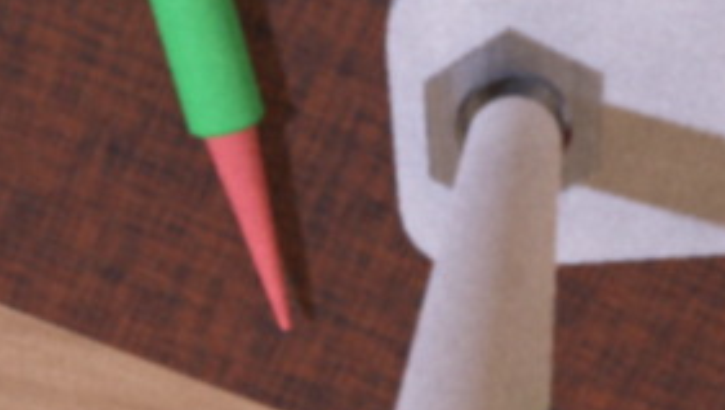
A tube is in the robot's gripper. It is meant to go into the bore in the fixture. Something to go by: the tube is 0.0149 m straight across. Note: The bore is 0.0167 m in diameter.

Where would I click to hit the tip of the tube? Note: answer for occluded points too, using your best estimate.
[514, 142]

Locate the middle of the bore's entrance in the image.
[513, 127]

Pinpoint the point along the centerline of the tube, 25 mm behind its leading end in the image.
[506, 192]

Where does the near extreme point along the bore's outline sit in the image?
[506, 79]

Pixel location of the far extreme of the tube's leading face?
[521, 186]

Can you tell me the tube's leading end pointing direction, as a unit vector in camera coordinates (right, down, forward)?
[0.07, -0.37, 0.93]

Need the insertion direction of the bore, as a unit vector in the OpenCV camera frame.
[-0.03, -0.42, 0.91]

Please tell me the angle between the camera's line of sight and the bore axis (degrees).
18.8

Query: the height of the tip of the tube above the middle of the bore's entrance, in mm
9.7

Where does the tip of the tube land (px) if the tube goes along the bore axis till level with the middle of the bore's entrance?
[511, 123]

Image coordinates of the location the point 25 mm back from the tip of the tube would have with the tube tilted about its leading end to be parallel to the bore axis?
[523, 199]

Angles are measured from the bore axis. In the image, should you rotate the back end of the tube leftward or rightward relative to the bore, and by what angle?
Rightward, 5.0°

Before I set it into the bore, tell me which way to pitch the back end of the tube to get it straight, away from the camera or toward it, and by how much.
Away from the camera by 3.5°

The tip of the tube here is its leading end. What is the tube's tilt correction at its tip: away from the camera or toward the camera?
The tip needs 3.5° toward the camera.

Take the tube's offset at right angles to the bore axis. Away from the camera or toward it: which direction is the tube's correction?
Away from the camera.
